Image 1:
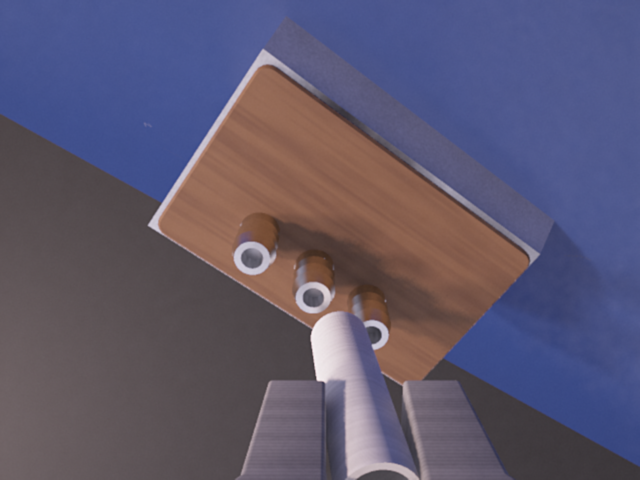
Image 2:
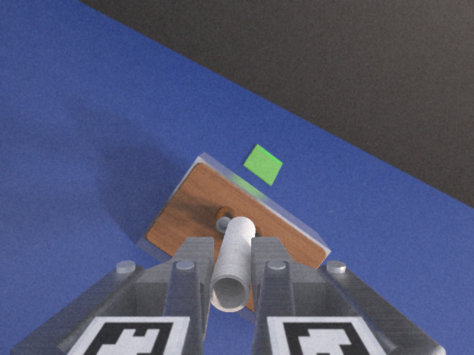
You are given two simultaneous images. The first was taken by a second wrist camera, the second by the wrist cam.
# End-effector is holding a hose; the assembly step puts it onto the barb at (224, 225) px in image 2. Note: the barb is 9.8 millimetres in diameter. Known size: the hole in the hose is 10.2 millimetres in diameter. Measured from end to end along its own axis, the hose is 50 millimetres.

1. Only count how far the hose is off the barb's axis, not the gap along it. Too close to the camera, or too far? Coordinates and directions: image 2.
Too far.

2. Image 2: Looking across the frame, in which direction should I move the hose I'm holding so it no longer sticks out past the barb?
To the left.

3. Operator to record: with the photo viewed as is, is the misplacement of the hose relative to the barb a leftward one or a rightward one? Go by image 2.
Rightward

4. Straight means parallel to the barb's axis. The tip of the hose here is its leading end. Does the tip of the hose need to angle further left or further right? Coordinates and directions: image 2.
Further left

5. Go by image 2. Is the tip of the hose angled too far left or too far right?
Too far right

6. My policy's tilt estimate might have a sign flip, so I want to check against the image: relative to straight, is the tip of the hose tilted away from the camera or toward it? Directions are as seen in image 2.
The tip is tilted toward the camera.

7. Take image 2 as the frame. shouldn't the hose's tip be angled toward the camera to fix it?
no
